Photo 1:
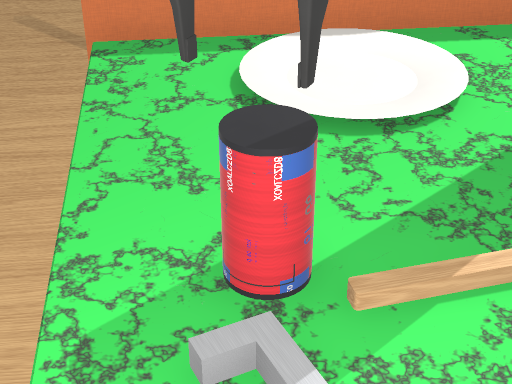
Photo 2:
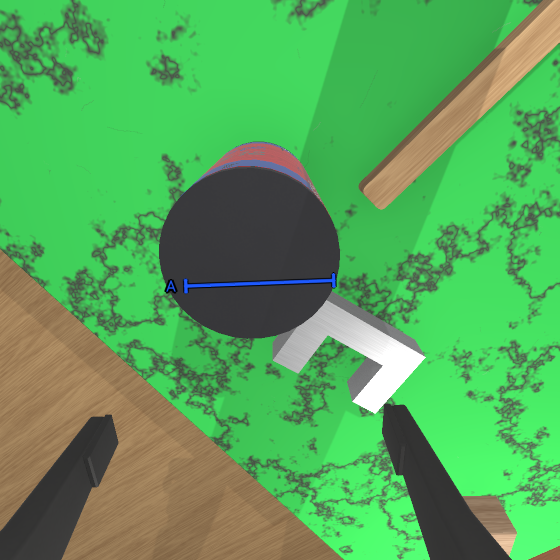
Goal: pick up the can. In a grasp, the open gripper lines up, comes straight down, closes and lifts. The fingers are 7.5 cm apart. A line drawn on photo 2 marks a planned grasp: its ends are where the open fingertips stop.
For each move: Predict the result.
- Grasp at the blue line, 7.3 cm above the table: It slips out of the fingers as they lift.
